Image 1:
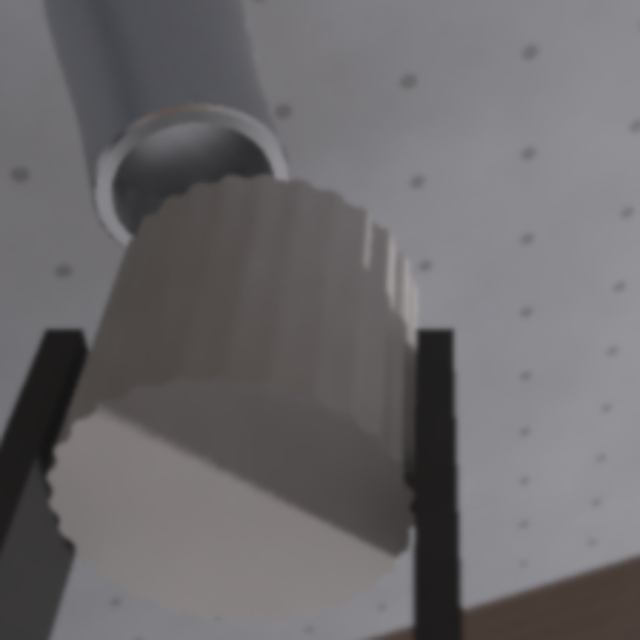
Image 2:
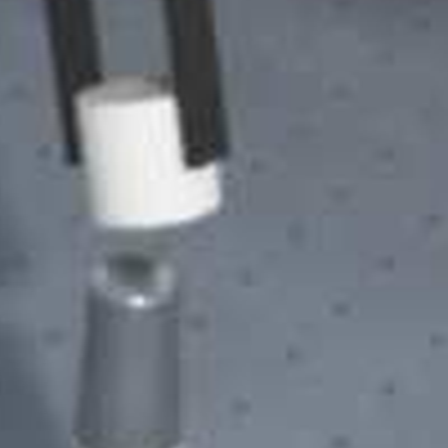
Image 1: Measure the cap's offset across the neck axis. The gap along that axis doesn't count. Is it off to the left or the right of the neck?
right

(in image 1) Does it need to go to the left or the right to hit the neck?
left

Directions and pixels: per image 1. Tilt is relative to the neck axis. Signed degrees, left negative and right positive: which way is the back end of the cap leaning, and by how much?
-16°

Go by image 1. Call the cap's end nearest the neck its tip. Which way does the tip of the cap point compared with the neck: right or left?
Right

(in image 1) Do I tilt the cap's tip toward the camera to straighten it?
Yes.

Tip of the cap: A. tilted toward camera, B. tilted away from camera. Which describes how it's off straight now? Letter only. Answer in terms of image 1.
B

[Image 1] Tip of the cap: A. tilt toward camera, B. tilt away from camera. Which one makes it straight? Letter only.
A
